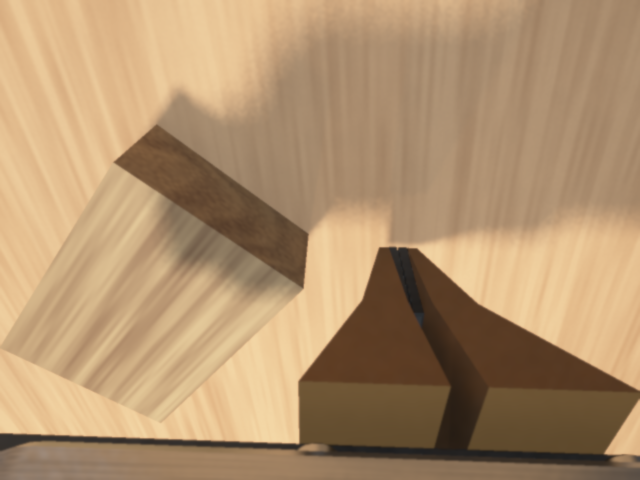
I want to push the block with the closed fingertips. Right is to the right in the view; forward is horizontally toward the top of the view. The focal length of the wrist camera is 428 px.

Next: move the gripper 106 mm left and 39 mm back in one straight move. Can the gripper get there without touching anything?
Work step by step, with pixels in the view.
Path of the gripper's tip: [394, 265] to [22, 367]
Height above the table: 11 mm to 11 mm
After 16 mm, a finger hits the block at [302, 288].
Answer: No
